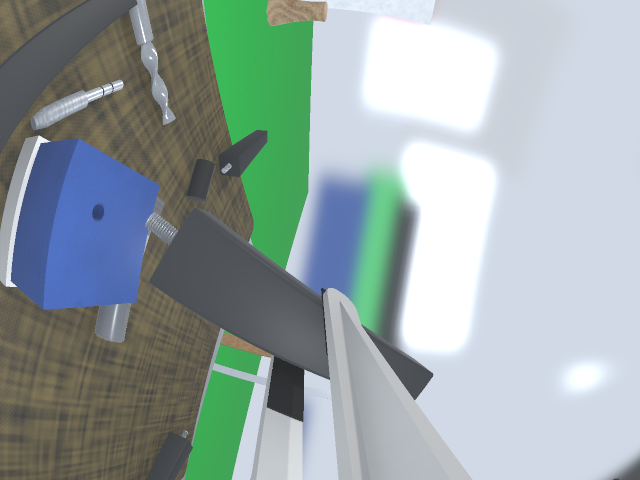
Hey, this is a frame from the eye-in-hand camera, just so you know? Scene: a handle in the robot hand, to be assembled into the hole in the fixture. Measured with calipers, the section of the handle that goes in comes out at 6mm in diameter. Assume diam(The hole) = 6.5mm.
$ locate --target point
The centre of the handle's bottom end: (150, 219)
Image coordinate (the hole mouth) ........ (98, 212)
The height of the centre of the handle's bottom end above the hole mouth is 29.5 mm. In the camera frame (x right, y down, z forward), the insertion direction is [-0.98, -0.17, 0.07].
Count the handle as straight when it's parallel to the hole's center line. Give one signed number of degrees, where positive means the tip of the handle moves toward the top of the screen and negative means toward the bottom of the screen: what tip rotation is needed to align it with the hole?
-24

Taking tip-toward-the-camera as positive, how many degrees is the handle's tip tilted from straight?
19 degrees

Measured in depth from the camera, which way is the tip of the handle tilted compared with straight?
Toward the camera
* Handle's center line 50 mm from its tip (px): (273, 307)
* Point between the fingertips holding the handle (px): (312, 323)
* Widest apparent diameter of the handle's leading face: 18 px
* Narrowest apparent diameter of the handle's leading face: 6 px
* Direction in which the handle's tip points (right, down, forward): [-0.79, -0.57, -0.21]
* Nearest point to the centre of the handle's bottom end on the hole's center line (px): (150, 223)
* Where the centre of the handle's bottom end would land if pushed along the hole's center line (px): (98, 209)
